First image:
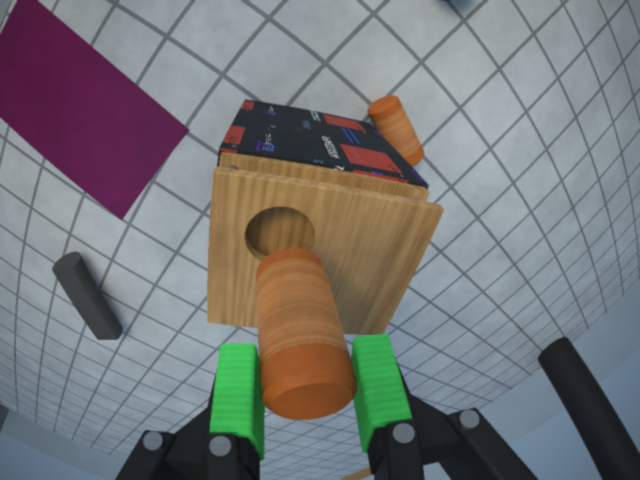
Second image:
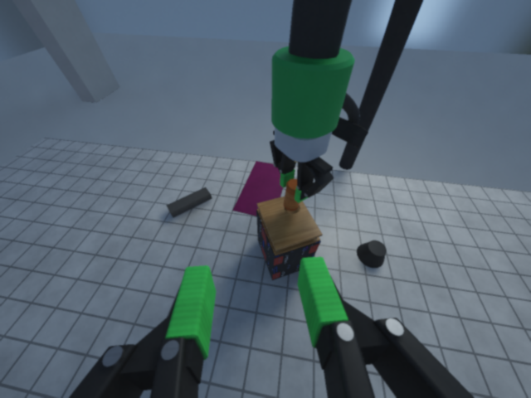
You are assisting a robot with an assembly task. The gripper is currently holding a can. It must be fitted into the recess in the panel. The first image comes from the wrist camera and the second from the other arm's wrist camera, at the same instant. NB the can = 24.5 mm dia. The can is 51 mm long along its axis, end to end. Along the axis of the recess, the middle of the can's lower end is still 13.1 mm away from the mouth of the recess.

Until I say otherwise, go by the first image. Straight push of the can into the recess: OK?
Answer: Not yet. Tilt the can's back end 3.0 deg left, pivoting on its leading end. Shift the can 3 mm left and 6 mm toward the camera. Then push it straight in.
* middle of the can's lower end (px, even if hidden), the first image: [290, 272]
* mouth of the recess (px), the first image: [280, 237]
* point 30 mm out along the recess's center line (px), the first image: [282, 293]
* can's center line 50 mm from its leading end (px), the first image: [311, 400]
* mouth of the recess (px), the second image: [292, 207]
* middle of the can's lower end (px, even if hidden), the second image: [290, 205]
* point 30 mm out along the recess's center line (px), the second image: [294, 195]
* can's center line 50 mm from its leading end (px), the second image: [295, 184]
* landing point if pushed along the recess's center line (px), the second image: [290, 210]
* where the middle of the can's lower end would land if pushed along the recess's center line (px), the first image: [288, 250]
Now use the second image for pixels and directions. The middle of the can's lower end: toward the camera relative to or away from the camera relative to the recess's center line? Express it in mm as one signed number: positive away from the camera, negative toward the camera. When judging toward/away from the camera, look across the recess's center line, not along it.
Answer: -6
